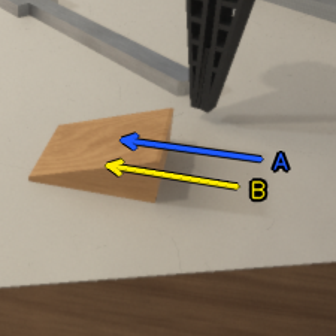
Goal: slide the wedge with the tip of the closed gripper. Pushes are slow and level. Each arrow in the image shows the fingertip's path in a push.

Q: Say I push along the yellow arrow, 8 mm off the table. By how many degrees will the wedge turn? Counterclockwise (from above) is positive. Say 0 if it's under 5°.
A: -34

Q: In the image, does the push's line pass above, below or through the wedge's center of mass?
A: Below it

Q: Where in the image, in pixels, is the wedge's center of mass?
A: (118, 152)

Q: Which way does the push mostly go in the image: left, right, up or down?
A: left
